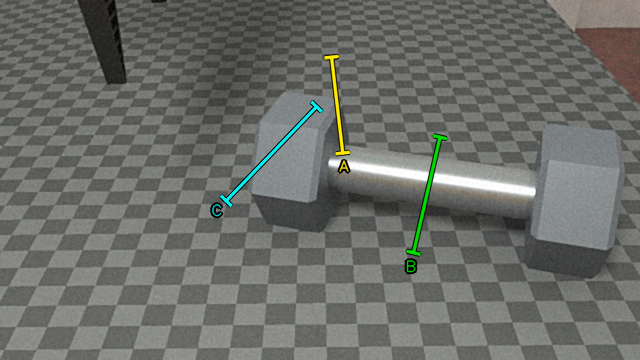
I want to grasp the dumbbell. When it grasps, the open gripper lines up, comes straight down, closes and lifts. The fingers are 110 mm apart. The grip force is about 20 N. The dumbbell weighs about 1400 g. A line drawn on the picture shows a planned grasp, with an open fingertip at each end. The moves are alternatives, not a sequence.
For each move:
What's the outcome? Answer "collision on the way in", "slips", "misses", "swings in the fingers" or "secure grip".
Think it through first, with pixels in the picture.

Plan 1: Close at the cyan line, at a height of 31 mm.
Open fingertips: (226, 200) and (316, 106)
Way in: clear.
The fingers overlap it by 30 mm from their tips.
They meet a corner or a slope.
That's too steep for friction to hold.
Answer: slips

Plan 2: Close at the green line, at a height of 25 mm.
Open fingertips: (413, 252) and (440, 137)
Way in: clear.
The fingers overlap it by 18 mm from their tips.
Width at the pads: 24 mm
Once gripped, the pads press on it head-on.
Weight: about 1400 g
Center of mass: (429, 180), 2 mm horizontally from the middle of where it's gripped
The pads can hold that.
Answer: secure grip
